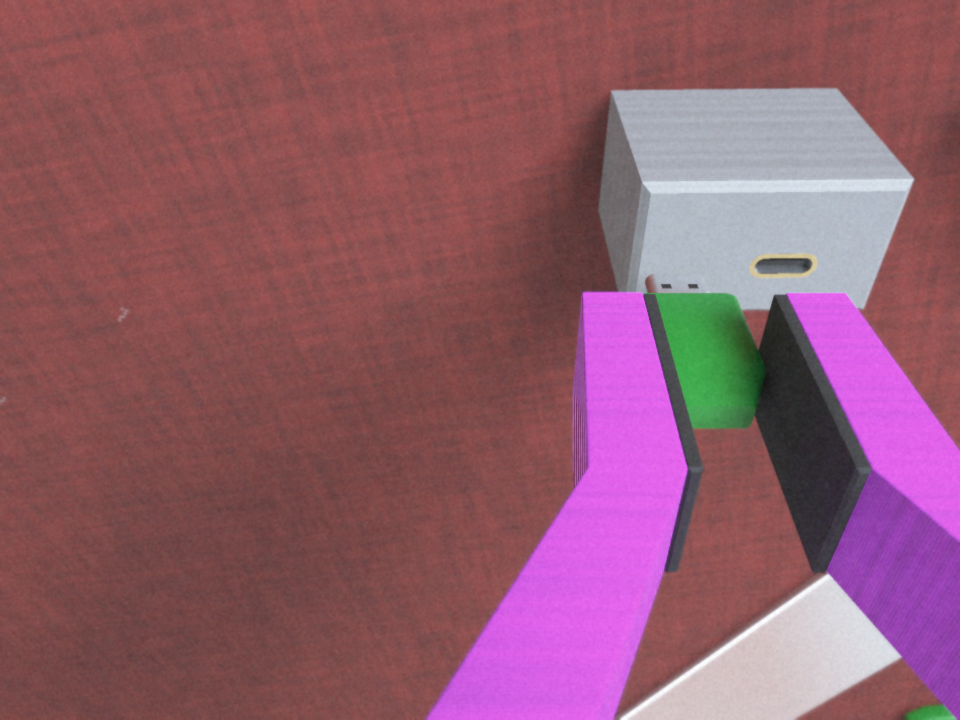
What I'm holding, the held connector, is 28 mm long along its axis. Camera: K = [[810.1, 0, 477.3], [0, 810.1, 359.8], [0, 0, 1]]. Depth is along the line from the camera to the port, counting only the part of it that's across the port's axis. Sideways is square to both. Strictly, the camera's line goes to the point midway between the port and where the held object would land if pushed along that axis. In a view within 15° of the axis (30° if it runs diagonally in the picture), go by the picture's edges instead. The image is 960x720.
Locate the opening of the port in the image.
(783, 265)
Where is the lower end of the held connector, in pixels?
(674, 280)
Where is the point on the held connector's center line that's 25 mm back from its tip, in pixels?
(711, 399)
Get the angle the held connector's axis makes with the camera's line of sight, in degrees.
36°
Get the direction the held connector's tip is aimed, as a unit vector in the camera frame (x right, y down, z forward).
[0.01, -0.64, 0.77]
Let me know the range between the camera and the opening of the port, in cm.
13.1 cm
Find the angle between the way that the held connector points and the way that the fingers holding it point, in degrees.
0°
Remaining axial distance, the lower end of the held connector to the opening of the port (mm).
7 mm
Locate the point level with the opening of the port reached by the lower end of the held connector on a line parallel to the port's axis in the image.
(664, 251)
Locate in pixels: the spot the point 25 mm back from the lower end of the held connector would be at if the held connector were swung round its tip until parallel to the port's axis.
(715, 404)
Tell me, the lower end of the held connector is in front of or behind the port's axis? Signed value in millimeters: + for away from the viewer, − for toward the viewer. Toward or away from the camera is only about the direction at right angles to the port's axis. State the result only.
-11
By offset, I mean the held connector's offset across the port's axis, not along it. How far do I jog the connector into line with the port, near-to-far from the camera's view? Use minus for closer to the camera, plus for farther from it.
+11 mm
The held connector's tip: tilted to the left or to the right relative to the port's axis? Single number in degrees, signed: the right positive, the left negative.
0
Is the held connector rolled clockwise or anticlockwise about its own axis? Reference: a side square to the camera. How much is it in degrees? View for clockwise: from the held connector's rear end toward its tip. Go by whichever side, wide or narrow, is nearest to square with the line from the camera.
clockwise, 22°
